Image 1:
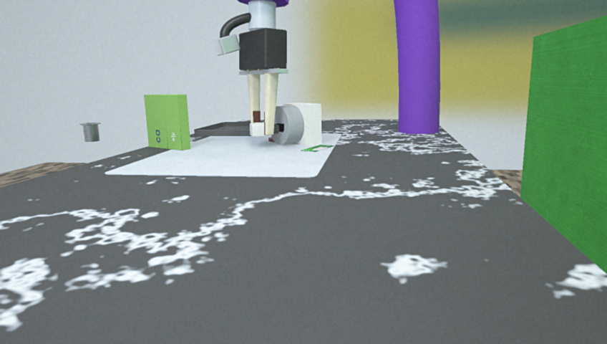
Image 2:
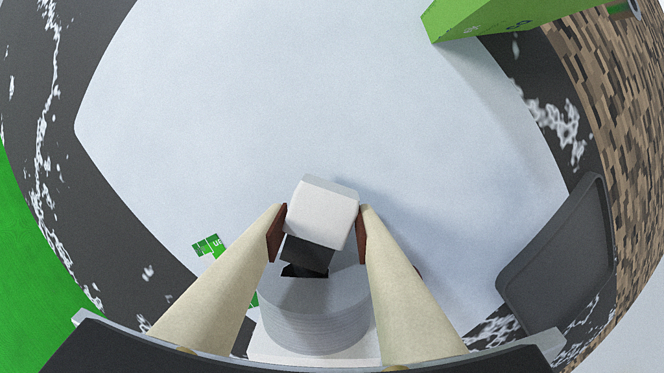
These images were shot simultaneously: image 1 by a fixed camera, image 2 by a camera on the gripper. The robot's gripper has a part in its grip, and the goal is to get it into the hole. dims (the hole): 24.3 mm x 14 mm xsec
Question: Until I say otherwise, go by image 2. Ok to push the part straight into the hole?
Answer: Not yet. Swing the part's tail end 19.8 degrees left and 2.8 degrees away from the camera, pivoting on its tip. Shift the part 0.7 mm right and 0.9 mm towards the camera. Then slide it straight in.
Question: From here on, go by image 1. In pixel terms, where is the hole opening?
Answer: (280, 127)
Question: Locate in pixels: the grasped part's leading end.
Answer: (277, 128)
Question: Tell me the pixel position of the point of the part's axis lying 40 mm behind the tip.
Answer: (252, 129)
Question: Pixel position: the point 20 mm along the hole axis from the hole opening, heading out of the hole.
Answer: (269, 128)
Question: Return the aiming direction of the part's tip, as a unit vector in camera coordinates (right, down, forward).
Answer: [0.97, -0.08, 0.25]
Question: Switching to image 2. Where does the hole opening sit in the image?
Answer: (305, 270)
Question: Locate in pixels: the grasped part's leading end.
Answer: (303, 260)
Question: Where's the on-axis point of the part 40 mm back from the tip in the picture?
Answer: (329, 190)
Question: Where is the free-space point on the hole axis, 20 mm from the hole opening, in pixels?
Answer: (303, 236)
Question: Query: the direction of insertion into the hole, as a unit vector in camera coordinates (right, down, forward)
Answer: [0.00, 0.96, 0.27]
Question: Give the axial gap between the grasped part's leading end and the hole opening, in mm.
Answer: 5.5 mm
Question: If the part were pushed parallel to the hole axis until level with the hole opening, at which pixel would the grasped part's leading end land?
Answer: (304, 269)
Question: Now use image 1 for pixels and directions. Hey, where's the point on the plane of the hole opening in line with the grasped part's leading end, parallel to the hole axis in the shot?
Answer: (280, 128)
